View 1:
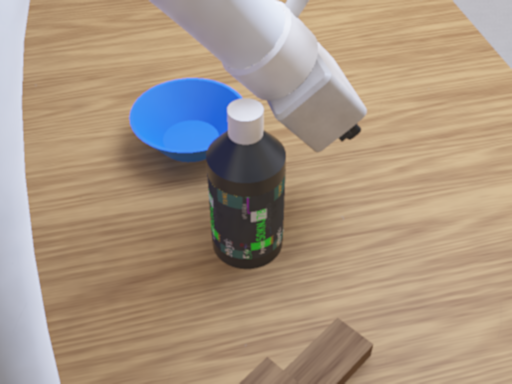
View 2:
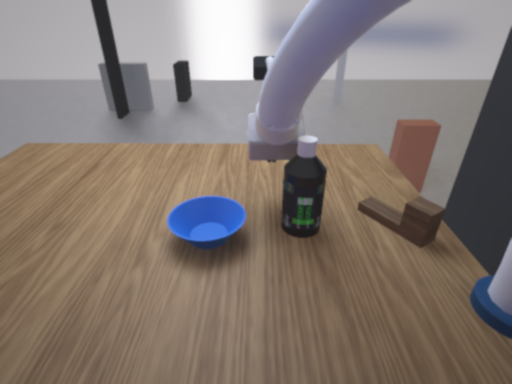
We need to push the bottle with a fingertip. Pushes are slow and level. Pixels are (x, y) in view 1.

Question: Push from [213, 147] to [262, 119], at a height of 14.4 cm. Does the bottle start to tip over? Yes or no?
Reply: Yes
